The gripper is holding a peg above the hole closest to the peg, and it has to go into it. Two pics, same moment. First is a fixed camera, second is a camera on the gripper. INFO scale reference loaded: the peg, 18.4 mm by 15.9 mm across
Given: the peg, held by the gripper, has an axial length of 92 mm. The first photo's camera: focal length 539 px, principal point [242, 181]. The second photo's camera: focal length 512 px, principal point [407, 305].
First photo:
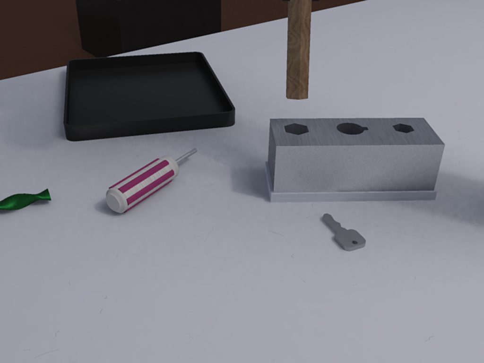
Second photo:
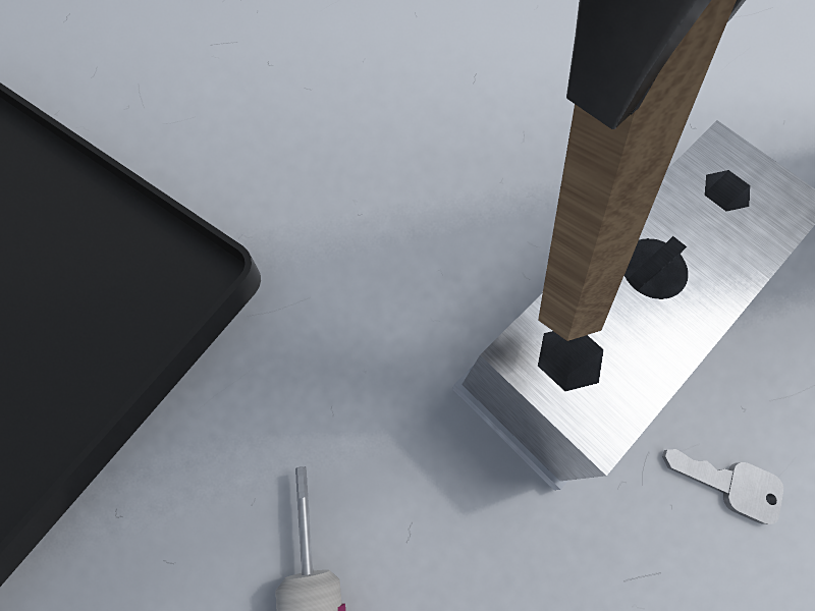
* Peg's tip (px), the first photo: [296, 97]
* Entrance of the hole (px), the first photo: [296, 129]
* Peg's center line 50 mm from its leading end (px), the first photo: [298, 31]
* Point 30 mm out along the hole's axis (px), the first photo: [299, 93]
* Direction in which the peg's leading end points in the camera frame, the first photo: [0.00, 0.95, 0.31]
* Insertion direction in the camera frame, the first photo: [-0.02, 0.85, 0.53]
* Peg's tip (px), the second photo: [571, 310]
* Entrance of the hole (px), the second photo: [570, 357]
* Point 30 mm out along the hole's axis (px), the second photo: [611, 325]
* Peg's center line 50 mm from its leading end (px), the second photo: [609, 173]
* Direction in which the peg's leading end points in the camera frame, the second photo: [0.14, 0.50, 0.85]
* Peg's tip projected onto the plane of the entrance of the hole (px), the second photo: [546, 335]
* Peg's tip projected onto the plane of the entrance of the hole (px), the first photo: [294, 123]
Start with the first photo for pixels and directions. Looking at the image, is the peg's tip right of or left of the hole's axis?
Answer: Left
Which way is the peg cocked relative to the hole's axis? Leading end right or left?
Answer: Right
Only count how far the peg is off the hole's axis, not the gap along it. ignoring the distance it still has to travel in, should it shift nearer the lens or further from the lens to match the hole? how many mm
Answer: nearer the lens, 9 mm
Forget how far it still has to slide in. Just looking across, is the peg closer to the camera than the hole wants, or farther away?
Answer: farther away
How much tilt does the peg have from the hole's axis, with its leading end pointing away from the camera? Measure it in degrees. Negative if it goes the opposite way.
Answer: -13
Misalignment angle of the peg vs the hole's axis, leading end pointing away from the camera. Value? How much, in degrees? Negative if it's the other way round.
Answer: -13
